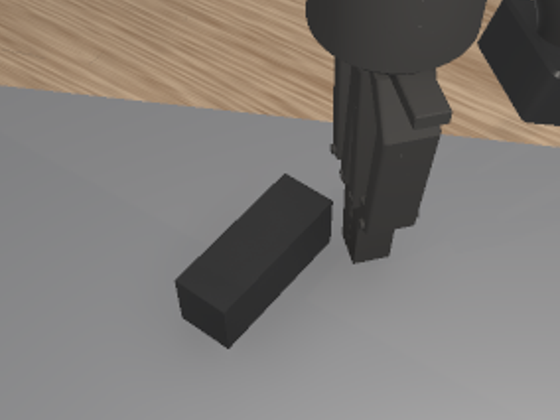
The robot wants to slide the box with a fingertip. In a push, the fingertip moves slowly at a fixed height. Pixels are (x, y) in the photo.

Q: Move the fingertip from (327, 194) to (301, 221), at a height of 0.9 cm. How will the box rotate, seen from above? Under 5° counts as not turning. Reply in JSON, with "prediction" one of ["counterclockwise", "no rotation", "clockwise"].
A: {"prediction": "no rotation"}
